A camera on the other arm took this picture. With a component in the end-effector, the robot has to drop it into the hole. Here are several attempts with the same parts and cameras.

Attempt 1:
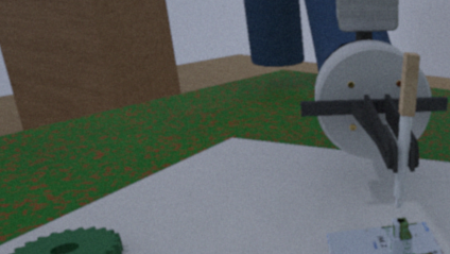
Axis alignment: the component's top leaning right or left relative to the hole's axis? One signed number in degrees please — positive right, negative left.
5

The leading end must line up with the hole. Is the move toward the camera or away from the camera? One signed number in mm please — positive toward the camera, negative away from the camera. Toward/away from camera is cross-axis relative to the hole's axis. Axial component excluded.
0

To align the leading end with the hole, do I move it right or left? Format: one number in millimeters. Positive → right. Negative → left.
1

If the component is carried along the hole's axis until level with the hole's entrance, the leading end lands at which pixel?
(398, 220)

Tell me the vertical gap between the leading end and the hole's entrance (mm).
8

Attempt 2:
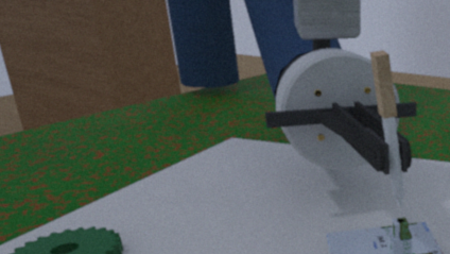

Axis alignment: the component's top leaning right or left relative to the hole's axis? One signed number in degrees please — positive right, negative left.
-6

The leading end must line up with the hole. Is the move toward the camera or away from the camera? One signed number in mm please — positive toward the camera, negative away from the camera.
-2

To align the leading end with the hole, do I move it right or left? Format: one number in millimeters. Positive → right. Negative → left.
0

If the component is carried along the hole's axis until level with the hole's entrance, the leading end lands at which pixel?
(400, 222)

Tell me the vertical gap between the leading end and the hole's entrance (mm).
10

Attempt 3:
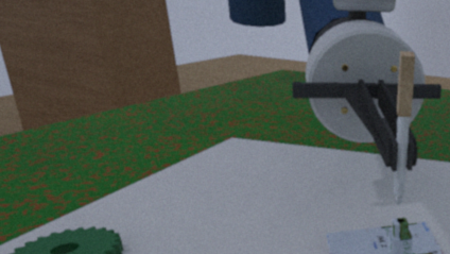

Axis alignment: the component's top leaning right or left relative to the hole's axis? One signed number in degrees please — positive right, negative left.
4

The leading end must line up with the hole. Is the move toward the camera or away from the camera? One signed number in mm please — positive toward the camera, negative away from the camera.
3

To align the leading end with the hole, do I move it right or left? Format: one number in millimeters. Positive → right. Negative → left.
1

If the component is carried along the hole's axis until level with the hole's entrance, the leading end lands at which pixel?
(398, 218)

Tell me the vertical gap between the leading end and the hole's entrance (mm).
9

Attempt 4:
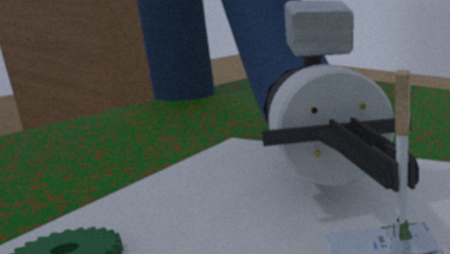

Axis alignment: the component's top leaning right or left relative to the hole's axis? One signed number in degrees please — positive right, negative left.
1

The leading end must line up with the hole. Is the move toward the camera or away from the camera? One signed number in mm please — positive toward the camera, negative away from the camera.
-4

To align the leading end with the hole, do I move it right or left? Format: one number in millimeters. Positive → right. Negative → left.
-1

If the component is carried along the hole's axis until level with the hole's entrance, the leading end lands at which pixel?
(401, 224)

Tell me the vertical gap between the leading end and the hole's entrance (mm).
1

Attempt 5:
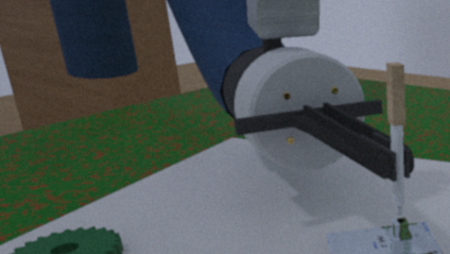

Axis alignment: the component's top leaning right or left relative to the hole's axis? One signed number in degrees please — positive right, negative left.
-1

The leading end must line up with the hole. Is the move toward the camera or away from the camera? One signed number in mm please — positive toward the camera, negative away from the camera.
3

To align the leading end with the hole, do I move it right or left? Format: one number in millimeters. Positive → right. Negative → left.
1

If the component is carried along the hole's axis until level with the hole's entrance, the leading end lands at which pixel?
(399, 218)

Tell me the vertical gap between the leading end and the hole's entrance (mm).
2

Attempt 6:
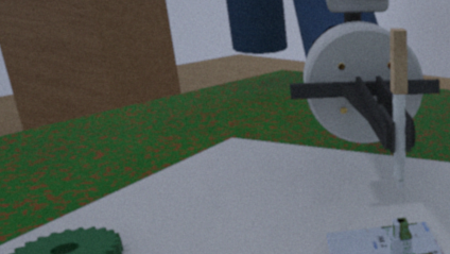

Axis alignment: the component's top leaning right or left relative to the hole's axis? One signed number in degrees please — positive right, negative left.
0

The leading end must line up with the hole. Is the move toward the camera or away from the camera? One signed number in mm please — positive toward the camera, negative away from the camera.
0

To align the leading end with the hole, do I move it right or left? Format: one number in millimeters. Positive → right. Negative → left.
0

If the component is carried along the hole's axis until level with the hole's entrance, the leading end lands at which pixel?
(400, 220)

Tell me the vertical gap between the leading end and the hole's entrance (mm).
19

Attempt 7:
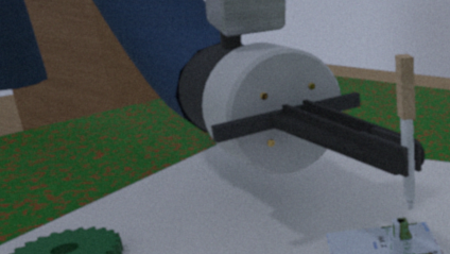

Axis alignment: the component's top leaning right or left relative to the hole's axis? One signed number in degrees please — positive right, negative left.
-2

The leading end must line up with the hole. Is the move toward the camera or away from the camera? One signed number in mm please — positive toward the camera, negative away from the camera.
-1

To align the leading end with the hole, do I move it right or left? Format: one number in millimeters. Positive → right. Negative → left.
-5

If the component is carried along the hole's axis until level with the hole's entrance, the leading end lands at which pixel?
(410, 221)

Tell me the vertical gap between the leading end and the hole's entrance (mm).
8

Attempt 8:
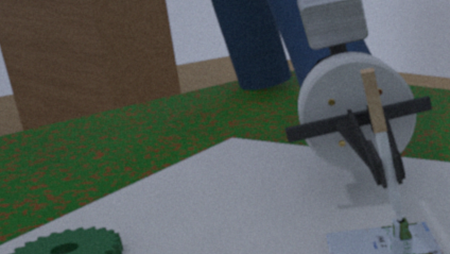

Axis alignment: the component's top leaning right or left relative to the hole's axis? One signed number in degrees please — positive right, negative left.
-10

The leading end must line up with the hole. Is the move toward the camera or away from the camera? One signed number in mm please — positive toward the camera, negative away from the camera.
-1

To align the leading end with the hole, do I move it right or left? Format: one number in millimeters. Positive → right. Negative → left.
0

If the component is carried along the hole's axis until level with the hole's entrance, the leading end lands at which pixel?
(399, 221)

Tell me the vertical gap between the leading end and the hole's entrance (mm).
1
